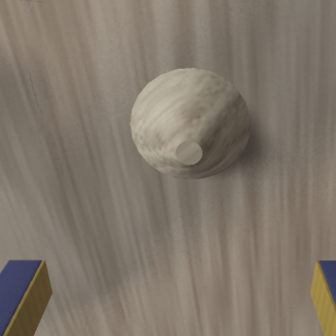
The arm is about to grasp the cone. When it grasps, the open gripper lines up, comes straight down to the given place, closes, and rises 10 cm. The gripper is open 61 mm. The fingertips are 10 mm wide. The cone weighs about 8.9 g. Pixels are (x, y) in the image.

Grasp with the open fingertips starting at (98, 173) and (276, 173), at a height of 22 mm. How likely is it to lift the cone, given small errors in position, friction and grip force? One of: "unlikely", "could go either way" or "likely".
unlikely
